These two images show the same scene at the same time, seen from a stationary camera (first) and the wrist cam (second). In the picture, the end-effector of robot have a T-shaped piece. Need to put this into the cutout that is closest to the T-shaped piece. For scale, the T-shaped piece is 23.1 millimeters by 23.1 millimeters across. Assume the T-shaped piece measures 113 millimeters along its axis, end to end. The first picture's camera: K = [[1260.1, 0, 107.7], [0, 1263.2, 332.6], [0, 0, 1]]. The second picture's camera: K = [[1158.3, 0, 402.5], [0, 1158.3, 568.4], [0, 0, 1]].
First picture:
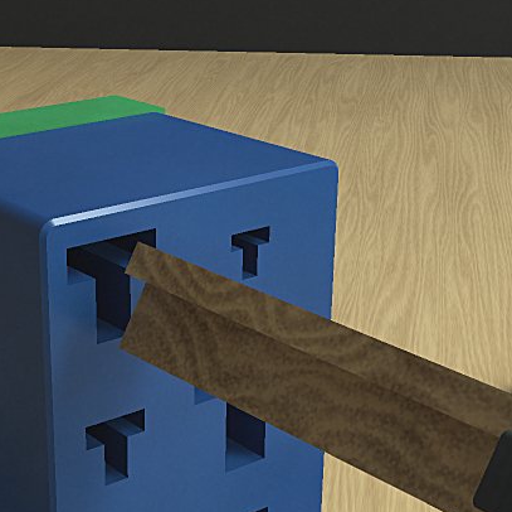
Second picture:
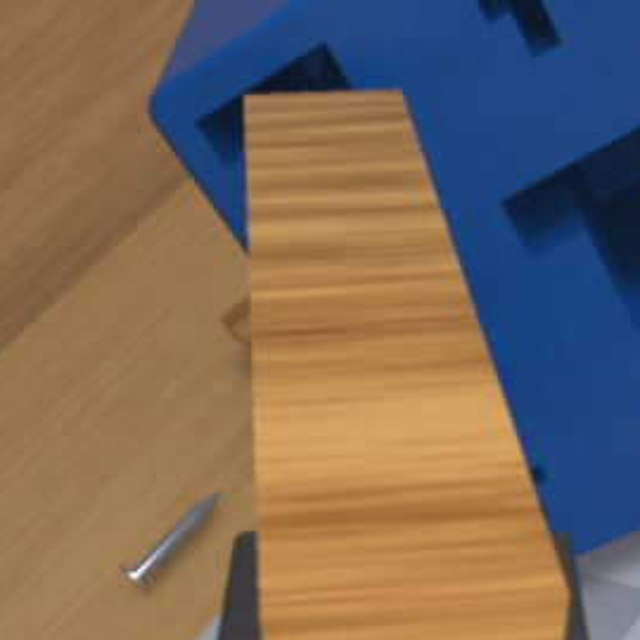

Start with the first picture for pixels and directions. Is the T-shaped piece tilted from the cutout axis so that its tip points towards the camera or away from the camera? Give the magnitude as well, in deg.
6 degrees towards
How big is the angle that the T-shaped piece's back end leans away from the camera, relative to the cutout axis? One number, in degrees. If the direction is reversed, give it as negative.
6
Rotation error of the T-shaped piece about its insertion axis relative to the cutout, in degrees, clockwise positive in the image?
+30
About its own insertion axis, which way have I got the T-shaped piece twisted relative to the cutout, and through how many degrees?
Clockwise, through 30 degrees.
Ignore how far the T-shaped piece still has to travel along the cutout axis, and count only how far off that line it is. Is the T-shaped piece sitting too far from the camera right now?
Yes
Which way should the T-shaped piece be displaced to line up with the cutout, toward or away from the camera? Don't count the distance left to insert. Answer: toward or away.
toward
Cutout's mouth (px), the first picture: (113,289)
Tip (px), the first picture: (150,304)
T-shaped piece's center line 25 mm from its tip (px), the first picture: (230,340)
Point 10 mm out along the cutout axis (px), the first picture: (139,302)
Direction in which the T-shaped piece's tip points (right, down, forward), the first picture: [-0.65, -0.32, 0.69]
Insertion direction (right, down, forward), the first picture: [-0.57, -0.30, 0.77]
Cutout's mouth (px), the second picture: (301,150)
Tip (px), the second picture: (326,169)
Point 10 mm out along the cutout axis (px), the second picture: (297,175)
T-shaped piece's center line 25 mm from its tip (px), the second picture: (337,239)
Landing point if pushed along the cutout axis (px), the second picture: (328,147)
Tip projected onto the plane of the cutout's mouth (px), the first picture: (127,293)
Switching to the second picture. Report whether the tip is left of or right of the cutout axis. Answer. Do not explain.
Right
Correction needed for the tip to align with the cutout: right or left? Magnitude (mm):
4.2 mm left
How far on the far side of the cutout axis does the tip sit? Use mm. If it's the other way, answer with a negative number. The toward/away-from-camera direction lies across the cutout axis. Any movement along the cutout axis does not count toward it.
-1.2
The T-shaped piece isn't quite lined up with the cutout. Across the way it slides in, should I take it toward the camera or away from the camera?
away
